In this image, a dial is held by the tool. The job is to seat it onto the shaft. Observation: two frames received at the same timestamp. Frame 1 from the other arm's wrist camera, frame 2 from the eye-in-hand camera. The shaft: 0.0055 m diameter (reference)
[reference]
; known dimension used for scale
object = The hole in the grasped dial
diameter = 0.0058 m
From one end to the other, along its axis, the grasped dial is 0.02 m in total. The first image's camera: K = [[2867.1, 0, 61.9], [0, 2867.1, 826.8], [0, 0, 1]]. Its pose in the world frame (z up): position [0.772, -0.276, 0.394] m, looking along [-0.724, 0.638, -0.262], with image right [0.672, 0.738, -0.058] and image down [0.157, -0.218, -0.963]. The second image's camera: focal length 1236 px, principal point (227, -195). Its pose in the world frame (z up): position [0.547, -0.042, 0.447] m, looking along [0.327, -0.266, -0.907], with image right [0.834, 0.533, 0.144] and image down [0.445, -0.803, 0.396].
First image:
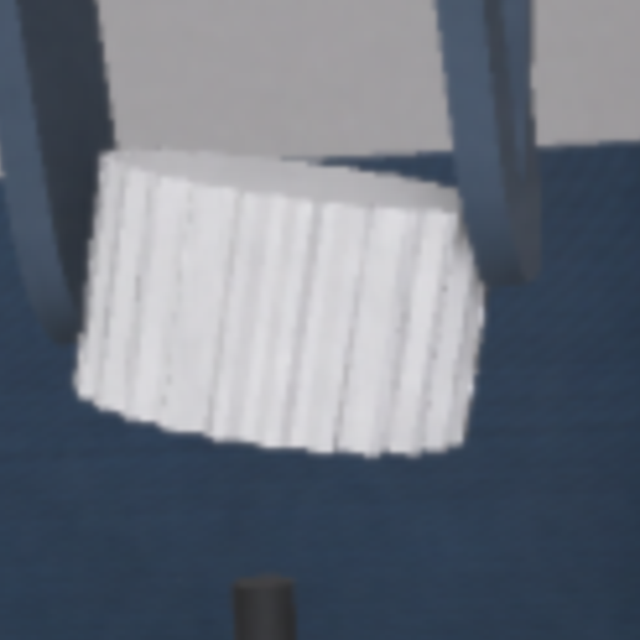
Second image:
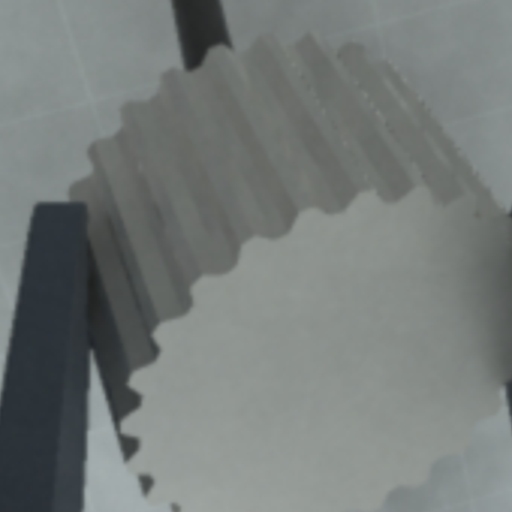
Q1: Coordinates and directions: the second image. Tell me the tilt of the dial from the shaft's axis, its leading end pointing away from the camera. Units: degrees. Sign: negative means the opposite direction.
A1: -3
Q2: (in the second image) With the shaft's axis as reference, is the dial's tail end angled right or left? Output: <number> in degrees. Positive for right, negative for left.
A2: 10
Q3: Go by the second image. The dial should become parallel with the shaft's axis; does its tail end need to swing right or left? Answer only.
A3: Left
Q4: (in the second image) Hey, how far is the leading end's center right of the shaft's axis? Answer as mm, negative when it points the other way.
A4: 1.2
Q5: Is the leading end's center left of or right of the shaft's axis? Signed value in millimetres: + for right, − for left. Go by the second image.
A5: 1.2
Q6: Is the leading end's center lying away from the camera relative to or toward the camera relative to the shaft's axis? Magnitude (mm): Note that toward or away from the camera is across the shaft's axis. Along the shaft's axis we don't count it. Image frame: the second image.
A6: Toward, 0.5 mm
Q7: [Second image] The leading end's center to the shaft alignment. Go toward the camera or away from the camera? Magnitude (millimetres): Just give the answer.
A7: Away, 0.5 mm
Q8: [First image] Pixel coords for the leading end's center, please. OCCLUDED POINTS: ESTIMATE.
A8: (269, 410)
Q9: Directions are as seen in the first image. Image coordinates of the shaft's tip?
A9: (262, 581)
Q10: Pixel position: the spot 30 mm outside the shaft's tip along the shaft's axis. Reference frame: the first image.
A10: (248, 232)
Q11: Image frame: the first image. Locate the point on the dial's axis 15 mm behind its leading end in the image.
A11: (294, 235)
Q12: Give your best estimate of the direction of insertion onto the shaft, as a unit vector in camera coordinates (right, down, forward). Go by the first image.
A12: [0.06, 0.96, 0.26]
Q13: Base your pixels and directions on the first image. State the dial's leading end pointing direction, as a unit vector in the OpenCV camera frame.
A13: [-0.11, 0.94, 0.32]
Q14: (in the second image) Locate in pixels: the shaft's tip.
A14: (217, 99)
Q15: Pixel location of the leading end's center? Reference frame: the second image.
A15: (252, 196)
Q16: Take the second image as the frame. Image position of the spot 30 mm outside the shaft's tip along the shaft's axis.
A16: (271, 340)
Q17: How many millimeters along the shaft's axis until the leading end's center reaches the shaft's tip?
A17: 14.8 mm
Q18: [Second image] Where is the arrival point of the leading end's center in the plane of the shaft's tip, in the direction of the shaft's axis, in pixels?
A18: (228, 93)
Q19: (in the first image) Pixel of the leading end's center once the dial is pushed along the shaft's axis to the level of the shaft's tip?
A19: (276, 580)
